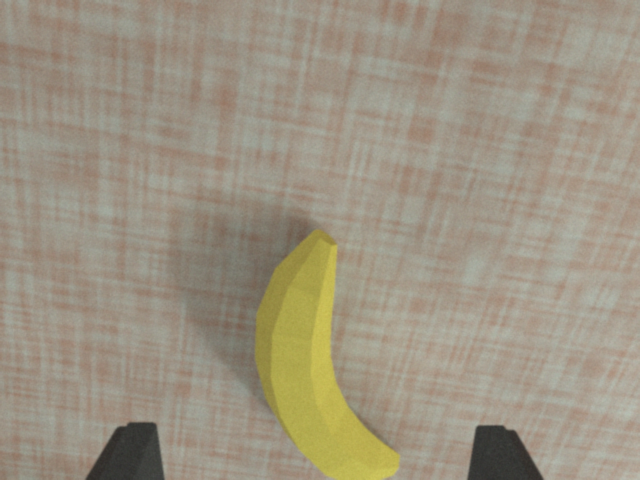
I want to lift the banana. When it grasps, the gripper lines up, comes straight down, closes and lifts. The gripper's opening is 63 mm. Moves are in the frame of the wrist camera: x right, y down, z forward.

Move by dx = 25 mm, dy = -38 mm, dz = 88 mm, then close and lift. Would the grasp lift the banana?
No.

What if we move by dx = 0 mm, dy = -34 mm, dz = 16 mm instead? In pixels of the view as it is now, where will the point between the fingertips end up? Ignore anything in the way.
(316, 288)

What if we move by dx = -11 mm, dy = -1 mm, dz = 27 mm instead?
(276, 411)

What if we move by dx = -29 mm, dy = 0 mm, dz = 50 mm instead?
(223, 389)

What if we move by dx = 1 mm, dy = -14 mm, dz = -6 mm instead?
(320, 404)

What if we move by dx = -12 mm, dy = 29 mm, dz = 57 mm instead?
(280, 472)

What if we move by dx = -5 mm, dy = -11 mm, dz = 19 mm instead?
(295, 383)
